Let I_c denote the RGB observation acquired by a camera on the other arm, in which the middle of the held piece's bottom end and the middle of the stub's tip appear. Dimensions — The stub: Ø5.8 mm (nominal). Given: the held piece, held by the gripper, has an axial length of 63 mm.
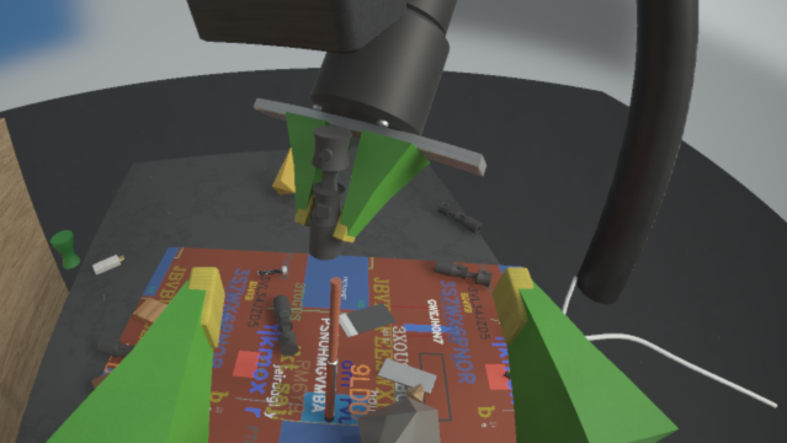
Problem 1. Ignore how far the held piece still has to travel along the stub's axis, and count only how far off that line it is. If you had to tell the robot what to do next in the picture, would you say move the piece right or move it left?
I'd say move it right.

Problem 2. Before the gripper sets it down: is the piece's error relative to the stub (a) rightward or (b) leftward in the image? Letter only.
b

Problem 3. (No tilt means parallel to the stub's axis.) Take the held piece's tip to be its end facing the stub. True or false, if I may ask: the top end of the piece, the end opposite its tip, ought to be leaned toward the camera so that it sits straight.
True

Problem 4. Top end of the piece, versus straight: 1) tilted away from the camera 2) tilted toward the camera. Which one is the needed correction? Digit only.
2

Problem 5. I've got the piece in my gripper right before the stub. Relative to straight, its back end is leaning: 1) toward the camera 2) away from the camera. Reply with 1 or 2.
2

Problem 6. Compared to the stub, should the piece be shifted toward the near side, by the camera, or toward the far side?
Toward the far side, 3.5 mm.

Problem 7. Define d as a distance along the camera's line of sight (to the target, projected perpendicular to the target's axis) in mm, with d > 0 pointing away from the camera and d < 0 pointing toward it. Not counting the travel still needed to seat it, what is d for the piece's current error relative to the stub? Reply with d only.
-3.5

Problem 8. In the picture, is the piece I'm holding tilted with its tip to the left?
Yes

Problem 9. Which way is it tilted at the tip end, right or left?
left
